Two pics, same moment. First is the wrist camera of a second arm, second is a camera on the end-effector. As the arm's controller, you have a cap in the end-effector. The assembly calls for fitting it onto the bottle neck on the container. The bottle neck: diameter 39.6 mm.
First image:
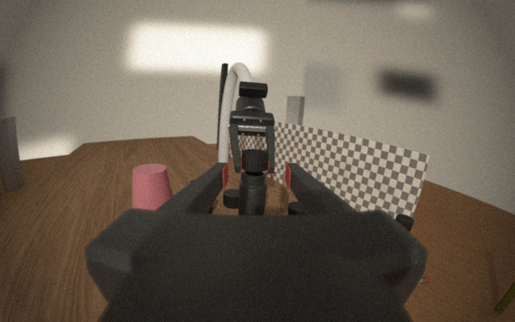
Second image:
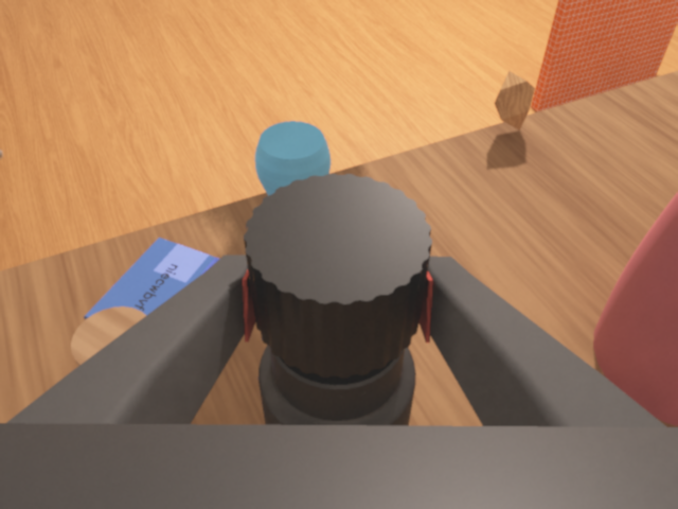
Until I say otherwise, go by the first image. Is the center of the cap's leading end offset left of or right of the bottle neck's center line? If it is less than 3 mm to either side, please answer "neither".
neither
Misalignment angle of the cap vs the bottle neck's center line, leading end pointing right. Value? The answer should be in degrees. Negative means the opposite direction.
0
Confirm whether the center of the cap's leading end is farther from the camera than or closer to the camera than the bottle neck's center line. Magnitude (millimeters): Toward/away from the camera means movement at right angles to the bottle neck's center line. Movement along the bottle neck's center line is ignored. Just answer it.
0.2 mm farther
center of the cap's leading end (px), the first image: [254, 168]
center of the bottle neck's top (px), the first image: [253, 173]
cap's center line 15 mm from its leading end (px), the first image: [254, 159]
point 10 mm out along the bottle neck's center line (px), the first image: [254, 167]
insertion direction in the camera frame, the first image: [-0.07, 0.96, 0.26]
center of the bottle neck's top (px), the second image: [337, 328]
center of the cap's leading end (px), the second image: [337, 307]
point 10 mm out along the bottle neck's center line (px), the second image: [337, 305]
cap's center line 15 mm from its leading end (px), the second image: [337, 270]
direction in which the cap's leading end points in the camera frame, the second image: [-0.01, 0.70, 0.71]
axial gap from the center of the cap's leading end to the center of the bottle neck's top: 9.4 mm
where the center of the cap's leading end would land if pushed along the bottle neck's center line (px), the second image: [337, 328]
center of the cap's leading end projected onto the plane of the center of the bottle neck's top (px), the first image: [253, 173]
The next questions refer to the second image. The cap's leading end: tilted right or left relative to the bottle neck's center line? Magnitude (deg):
0 degrees
